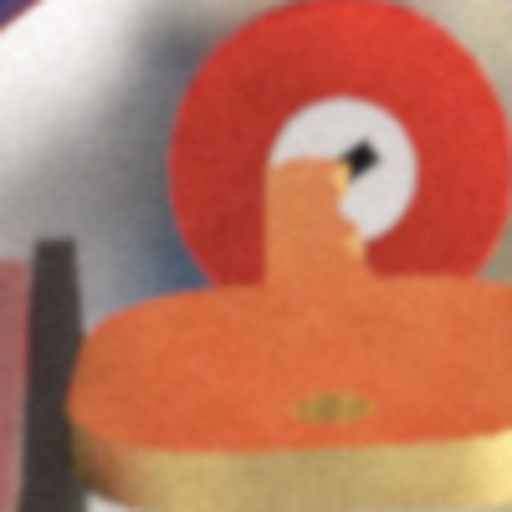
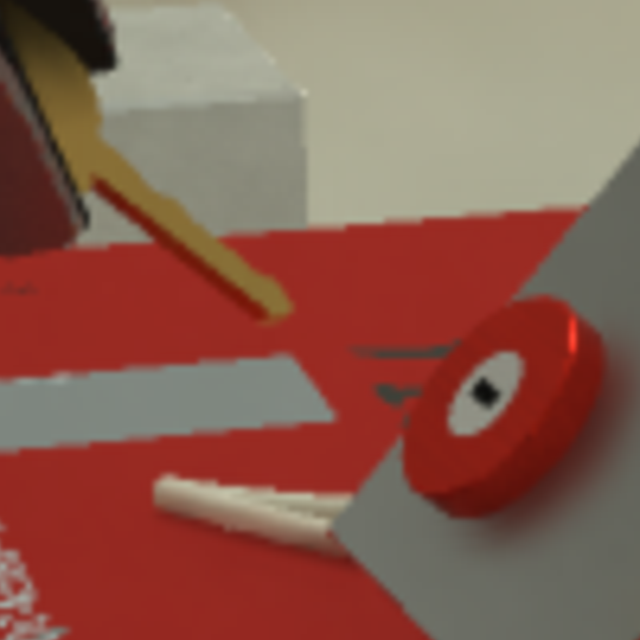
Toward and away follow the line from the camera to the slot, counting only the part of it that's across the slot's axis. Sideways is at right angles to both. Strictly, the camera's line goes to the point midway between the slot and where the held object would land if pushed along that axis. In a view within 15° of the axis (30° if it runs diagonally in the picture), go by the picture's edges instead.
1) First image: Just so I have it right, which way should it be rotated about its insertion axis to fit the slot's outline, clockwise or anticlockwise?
Anticlockwise
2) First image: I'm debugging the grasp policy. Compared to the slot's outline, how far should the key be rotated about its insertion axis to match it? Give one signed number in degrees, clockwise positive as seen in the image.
-33°
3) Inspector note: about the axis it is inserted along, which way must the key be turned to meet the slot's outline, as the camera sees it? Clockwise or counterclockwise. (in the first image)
counterclockwise
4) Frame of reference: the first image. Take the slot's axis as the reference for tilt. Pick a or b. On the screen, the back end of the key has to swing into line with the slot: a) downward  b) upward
b
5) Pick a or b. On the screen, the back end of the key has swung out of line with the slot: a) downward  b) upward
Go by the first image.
a
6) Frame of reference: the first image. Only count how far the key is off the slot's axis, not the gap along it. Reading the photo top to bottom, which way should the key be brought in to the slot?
Toward the bottom
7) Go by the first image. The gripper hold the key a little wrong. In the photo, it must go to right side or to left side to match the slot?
Right side
